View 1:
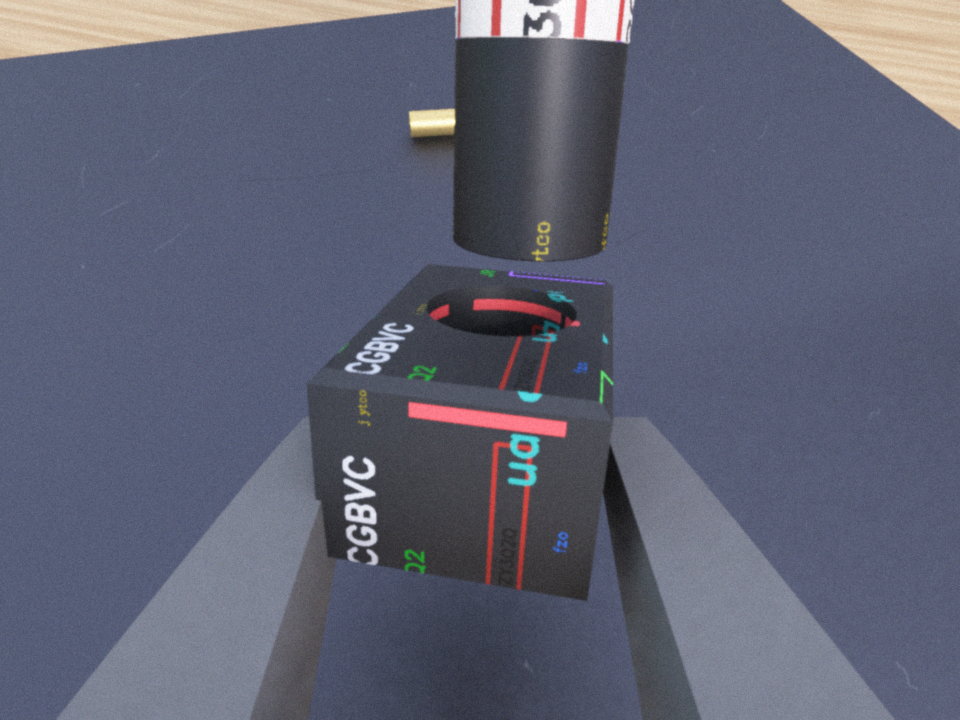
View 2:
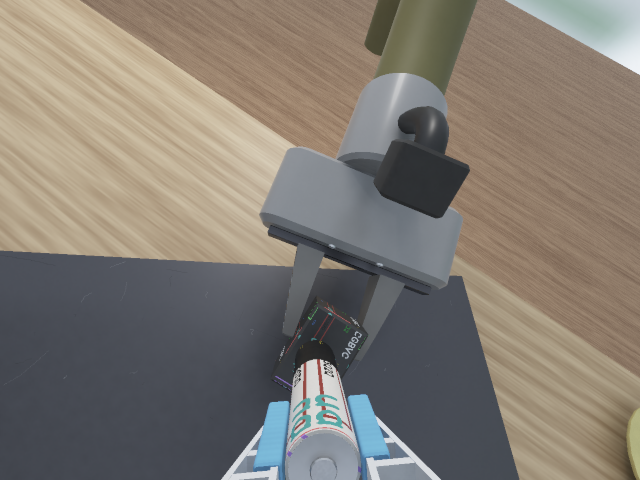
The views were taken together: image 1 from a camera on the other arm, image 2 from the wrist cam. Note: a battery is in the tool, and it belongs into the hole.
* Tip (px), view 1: (528, 242)
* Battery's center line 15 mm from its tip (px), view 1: (536, 127)
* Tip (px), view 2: (314, 359)
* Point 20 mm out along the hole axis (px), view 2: (316, 379)
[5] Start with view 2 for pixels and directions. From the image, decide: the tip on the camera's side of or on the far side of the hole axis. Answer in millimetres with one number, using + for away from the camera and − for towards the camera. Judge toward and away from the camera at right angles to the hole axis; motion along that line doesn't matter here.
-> -6.5
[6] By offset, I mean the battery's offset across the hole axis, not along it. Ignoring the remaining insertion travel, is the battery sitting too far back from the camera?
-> No.
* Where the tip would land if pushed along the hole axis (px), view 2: (314, 351)
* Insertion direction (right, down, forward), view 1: [-0.04, 0.91, 0.41]
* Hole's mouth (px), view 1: (501, 308)
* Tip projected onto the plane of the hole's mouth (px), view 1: (523, 322)
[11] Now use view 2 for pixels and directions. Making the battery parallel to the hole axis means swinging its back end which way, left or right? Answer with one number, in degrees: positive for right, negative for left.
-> -1
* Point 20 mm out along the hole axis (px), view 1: (509, 174)
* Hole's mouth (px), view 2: (315, 362)
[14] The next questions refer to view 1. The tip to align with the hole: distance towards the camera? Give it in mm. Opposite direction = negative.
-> -5.6
